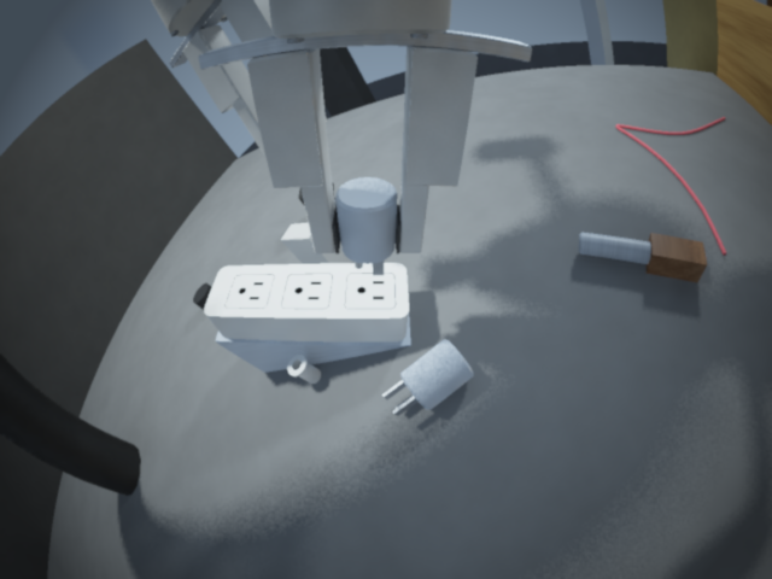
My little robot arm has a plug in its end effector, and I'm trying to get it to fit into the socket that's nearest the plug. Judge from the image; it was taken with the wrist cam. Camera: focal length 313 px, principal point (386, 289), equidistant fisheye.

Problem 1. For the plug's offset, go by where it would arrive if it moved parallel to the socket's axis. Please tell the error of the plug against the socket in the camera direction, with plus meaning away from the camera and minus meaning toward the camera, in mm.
-7.8 mm
